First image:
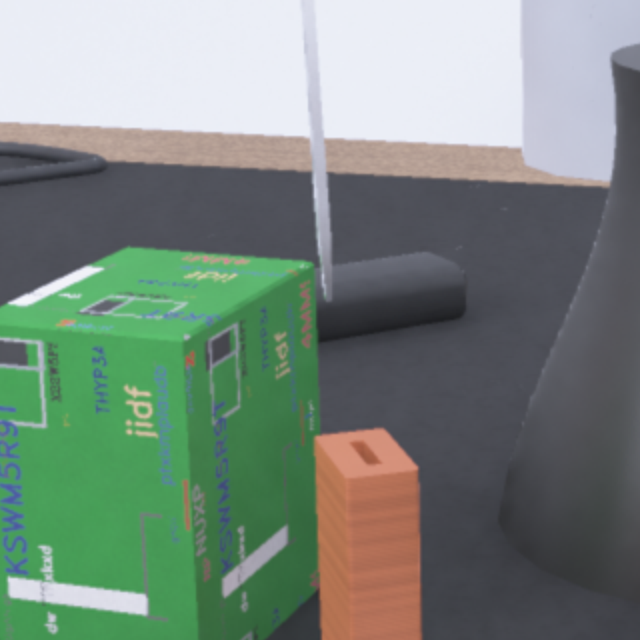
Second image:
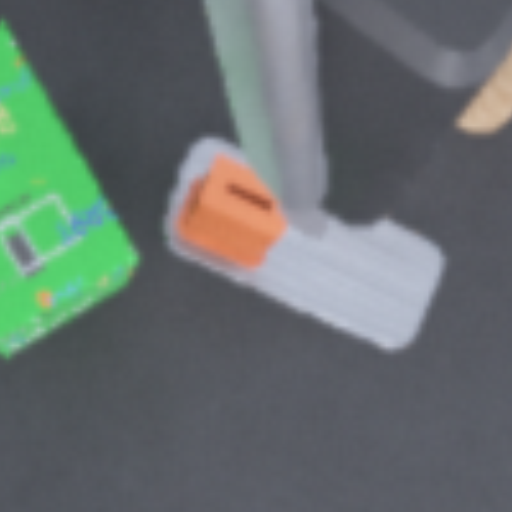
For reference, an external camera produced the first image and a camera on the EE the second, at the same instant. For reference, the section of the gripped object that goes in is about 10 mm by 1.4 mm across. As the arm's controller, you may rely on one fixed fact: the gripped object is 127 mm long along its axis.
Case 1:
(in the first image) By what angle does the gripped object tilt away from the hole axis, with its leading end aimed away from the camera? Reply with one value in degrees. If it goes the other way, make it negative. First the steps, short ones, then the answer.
Leading end at (328, 298)
30 mm back along its center line: (312, 79)
If it were straight, that would be at (321, 81)
The difference has a component of 4.3 px away from the camera
At about 1.21 px/mm, that's 4.3 / 1.21 = 3.6 mm
Its rear end leans asin(3.6 / 30) = 7° that way, so its leading end points toward the camera
So: -7

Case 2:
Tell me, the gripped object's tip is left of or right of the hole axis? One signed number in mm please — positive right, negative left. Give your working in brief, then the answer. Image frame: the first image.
Leading end at (328, 298), hole at (365, 452)
Gap along the axis ≈ 26.2 mm
Pushed straight in, it lands at (333, 478)
Its miss has a component of 32.2 px left
Scale that way ≈ 7.04 px/mm
Offset = 32.2 / 7.04 = 4.6 mm
So: -4.6

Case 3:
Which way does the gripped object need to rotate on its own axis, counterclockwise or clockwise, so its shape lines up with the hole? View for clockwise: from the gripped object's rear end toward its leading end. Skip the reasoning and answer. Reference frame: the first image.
Counterclockwise

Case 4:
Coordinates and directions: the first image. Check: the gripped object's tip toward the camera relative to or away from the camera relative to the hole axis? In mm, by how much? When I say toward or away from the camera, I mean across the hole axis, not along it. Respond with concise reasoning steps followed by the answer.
The first image: leading end at (328, 298), hole at (365, 452)
The second image: leading end at (298, 229), hole at (249, 197)
Let g be the gap along the axis, d the offset away from the first image's camera, and s the offset to the right in the first image
s ≈ -4.6 mm
In the first image it looks 21.2 mm out along the axis: 0.94 g + 0.33 d = 21.2
In the second image it looks 10.8 mm across the axis (right is positive): -0.99 d - 0.11 s = 10.8
Solving: g = 26.2 mm, d = -10.4 mm
So: Toward, 10.4 mm

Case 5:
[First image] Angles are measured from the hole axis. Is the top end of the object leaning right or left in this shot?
Left.

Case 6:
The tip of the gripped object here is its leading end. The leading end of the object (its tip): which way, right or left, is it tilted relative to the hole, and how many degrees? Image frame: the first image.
Right, 2°

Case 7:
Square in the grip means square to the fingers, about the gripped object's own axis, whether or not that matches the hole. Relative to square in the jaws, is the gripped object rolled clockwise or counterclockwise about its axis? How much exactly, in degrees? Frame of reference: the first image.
Counterclockwise, 17°
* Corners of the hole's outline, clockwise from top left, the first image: (348, 442), (363, 440), (382, 463), (367, 465)
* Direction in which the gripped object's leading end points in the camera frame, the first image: [0.04, 0.98, 0.17]
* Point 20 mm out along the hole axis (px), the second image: (264, 179)
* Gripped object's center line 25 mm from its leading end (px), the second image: (308, 202)
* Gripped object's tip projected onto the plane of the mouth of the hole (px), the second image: (275, 246)

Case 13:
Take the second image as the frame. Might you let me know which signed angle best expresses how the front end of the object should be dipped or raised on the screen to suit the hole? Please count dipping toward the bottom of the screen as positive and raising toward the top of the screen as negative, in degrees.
-2°

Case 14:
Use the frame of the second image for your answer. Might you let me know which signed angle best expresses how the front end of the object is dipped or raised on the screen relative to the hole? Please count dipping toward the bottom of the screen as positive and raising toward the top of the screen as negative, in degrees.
+2°
